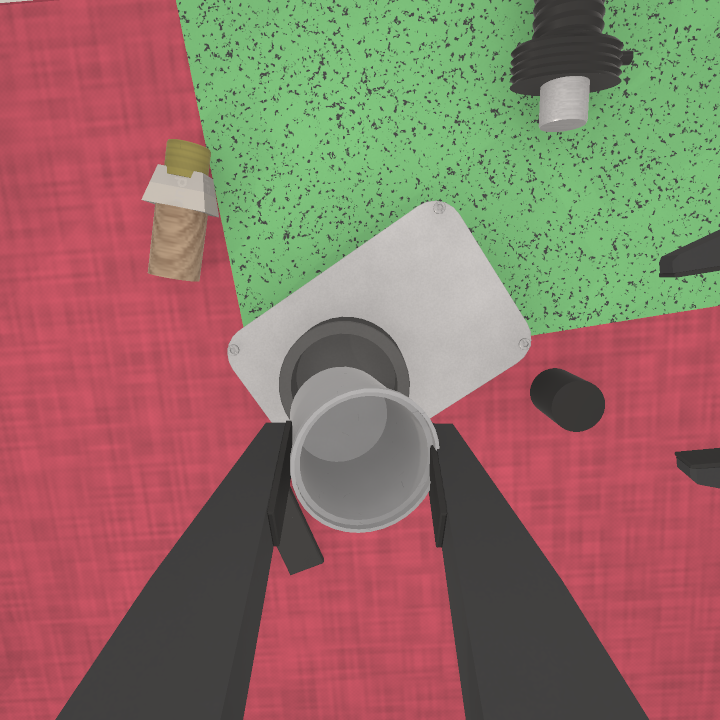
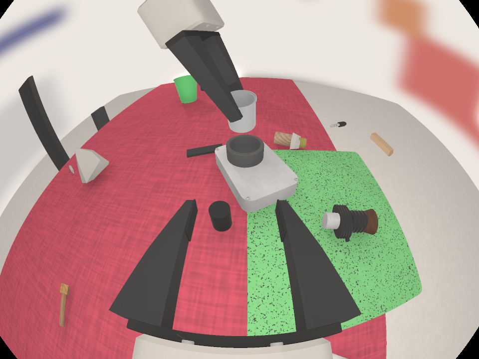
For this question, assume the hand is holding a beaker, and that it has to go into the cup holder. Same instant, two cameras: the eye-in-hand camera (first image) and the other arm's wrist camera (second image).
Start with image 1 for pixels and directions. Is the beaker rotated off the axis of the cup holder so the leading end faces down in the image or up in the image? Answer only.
up

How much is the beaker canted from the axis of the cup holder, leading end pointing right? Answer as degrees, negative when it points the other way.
-14

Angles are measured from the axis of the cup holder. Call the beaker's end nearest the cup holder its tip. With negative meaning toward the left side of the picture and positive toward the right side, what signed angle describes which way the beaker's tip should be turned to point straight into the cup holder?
+14°

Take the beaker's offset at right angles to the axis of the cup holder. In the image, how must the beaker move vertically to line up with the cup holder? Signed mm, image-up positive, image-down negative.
+2.8 mm
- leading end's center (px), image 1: (340, 415)
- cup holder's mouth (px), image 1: (344, 386)
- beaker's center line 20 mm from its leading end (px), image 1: (353, 437)
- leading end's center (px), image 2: (242, 123)
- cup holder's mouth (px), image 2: (245, 144)
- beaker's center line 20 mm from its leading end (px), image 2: (240, 111)
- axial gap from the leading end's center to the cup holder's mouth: 30.2 mm
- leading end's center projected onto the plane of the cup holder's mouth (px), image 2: (242, 143)
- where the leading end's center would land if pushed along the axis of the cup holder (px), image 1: (344, 393)
